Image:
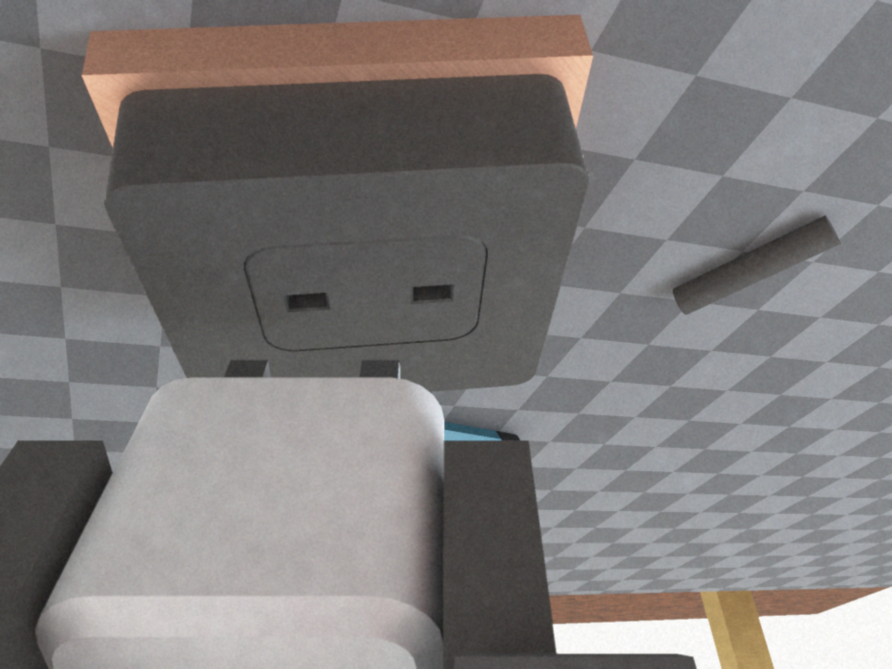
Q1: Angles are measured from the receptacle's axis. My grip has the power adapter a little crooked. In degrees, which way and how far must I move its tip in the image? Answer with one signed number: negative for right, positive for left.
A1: 8°
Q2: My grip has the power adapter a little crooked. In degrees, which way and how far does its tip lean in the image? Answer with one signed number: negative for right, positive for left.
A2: -8°
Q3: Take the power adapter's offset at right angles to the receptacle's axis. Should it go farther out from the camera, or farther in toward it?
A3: Farther in toward the camera, 2 mm.
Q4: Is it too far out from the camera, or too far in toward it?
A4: Too far out from the camera, 2 mm.
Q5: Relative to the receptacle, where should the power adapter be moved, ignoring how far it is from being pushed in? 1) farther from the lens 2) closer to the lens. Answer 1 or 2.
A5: 2
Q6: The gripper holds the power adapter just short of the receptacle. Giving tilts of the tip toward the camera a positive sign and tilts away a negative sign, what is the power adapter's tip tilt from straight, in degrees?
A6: -25°
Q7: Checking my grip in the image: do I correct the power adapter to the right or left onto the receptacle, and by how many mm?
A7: Right, 10 mm
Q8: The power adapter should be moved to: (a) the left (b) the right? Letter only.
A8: b
